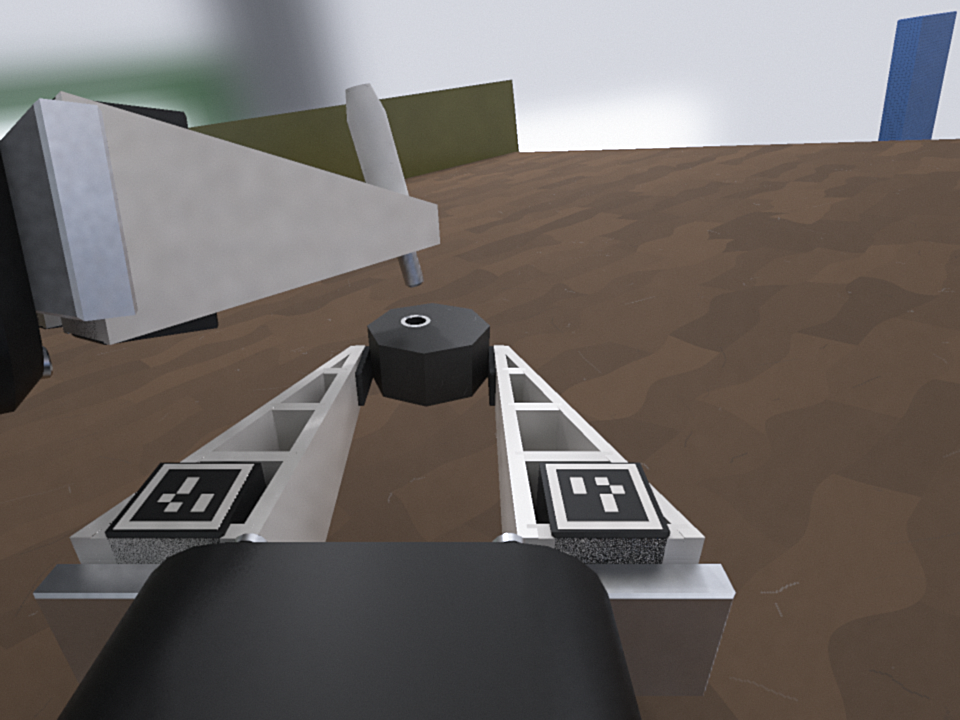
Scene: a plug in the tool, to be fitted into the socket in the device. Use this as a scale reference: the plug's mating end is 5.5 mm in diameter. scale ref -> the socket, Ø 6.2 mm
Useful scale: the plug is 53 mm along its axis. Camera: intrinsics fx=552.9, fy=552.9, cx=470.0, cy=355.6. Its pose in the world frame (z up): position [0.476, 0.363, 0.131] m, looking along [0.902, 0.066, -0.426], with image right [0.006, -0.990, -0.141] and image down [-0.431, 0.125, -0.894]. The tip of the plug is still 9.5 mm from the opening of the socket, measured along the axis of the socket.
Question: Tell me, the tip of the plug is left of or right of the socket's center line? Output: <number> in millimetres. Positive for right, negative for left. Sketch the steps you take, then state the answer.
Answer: Leading end at (415, 285), socket at (415, 321)
Gap along the axis ≈ 9.5 mm
Pushed straight in, it lands at (416, 315)
Its miss has a component of 1.5 px right
Scale that way ≈ 3.45 px/mm
Offset = 1.5 / 3.45 = 0.4 mm
So: 0.4

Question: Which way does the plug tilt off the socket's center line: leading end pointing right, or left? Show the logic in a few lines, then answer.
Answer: Leading end at (415, 285)
50 mm back along its center line: (361, 98)
If it were straight, that would be at (406, 91)
The difference has a component of 46.3 px left
At about 4.06 px/mm, that's 46.3 / 4.06 = 11.4 mm
Its rear end leans asin(11.4 / 50) = 13° that way, so its leading end points right
So: Right

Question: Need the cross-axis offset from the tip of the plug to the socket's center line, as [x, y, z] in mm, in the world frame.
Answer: [-3.9, 0.0, -0.1]

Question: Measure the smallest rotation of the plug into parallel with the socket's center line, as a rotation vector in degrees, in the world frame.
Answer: [14, -4, 0]

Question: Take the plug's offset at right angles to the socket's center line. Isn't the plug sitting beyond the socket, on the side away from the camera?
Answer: Yes

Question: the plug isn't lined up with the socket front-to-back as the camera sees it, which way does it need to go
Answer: forward, toward the camera

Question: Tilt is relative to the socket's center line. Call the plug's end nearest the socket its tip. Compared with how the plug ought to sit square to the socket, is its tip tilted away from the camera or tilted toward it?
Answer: Toward it

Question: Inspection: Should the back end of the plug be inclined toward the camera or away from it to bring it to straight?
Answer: The back end should be inclined 6° toward the camera.

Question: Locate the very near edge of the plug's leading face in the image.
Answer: (415, 286)

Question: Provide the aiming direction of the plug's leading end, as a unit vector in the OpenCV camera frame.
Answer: [0.24, 0.90, 0.38]

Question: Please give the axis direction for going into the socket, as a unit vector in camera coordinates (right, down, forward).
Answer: [0.00, 0.89, 0.46]
